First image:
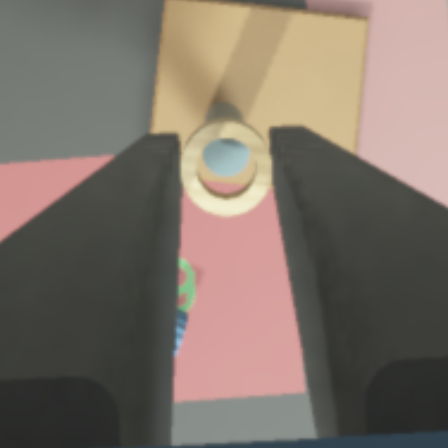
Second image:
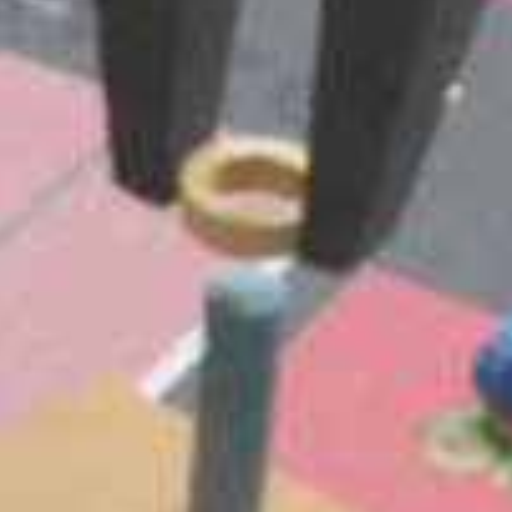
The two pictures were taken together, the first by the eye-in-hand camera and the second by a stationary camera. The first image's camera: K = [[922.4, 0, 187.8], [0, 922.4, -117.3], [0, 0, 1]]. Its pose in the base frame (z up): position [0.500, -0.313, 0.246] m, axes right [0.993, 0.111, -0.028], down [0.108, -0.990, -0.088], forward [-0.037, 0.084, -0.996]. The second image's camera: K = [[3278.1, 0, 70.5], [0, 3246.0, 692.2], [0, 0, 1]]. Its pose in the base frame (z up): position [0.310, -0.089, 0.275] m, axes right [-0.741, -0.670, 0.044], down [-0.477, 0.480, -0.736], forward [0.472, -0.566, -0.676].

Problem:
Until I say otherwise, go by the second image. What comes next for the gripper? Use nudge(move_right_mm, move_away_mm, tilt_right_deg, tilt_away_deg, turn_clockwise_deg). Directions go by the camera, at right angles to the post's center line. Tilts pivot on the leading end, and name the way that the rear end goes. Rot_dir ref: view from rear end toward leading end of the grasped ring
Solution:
nudge(-0.1, 0.1, 0, 0, 0)
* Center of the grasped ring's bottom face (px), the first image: (226,162)
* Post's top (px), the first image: (225,152)
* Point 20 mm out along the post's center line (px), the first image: (227,173)
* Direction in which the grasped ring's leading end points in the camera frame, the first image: [0.03, 0.09, 1.00]
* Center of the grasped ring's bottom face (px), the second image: (254,220)
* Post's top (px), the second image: (247,290)
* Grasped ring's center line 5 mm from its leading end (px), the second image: (257,185)
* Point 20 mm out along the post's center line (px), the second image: (260,152)
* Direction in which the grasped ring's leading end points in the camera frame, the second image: [-0.05, 0.74, 0.68]
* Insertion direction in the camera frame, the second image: [-0.04, 0.74, 0.68]
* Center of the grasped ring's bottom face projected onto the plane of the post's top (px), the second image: (247,290)
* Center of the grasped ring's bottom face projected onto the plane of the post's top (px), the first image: (225,152)
